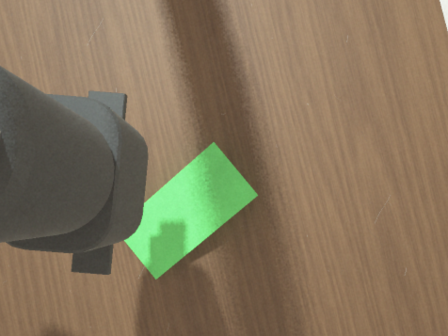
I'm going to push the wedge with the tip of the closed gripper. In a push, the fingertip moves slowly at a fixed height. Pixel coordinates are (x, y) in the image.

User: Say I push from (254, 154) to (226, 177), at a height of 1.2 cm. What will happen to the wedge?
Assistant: It slides along with almost no turn.
